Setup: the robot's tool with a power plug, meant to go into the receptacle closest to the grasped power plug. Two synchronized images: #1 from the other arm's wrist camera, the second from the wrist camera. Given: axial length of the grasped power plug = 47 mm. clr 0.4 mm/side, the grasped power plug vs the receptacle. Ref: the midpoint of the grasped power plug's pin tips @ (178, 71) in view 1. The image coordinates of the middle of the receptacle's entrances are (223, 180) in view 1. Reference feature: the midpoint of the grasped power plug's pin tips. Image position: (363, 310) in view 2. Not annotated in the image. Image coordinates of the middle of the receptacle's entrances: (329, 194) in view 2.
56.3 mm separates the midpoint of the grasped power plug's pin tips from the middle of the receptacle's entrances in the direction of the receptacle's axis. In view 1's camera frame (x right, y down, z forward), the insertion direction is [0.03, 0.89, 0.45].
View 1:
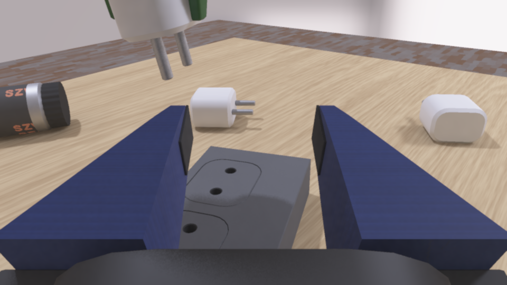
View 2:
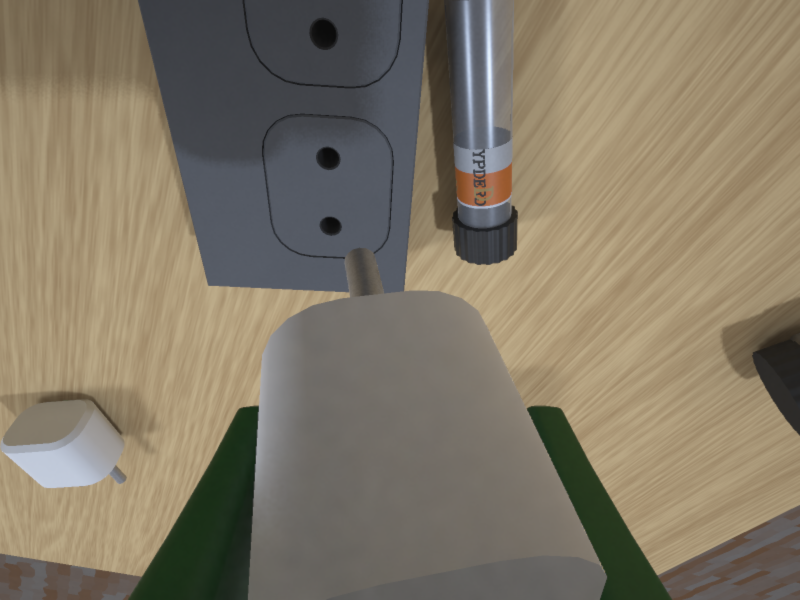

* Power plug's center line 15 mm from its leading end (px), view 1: (167, 34)
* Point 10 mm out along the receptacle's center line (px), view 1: (222, 162)
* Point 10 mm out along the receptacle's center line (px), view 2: (324, 213)
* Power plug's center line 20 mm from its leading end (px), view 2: (382, 415)
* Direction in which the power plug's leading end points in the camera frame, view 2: [-0.18, -0.62, 0.76]
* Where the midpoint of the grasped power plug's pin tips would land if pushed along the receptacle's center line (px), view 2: (376, 159)
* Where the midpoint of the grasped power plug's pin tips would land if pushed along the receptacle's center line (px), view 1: (192, 188)
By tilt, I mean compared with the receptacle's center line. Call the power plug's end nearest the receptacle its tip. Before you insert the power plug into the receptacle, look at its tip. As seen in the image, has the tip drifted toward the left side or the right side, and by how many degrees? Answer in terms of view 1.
The right side, 10 degrees
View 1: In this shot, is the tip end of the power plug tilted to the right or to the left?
It's tilted to the right.
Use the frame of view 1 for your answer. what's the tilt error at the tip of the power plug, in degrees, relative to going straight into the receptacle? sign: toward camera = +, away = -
+4°
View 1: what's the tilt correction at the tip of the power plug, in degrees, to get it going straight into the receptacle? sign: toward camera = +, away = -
-4°
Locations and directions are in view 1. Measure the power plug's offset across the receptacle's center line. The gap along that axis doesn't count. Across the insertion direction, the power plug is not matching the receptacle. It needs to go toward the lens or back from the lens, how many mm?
Back from the lens, 3.6 mm.
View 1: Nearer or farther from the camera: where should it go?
farther
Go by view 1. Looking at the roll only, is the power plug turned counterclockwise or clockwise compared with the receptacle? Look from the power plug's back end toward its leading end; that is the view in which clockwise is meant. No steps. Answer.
Counterclockwise
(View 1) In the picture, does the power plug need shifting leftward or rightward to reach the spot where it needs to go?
It needs shifting rightward.
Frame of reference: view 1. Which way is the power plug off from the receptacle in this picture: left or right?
left
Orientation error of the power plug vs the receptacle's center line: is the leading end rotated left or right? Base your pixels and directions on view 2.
Left
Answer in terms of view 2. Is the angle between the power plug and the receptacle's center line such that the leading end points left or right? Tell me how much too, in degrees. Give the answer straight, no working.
10° left
